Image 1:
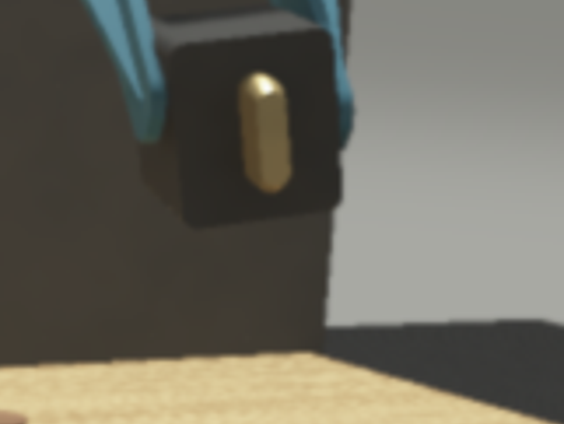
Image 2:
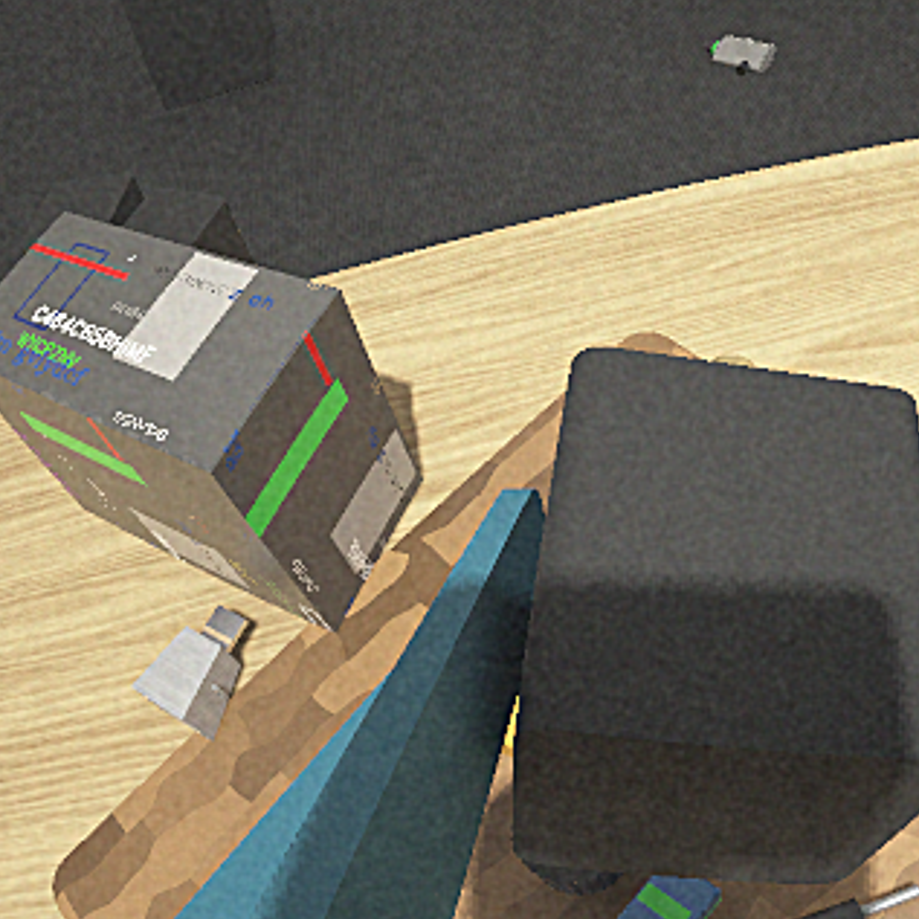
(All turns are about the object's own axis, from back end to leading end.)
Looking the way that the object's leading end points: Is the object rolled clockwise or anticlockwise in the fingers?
clockwise
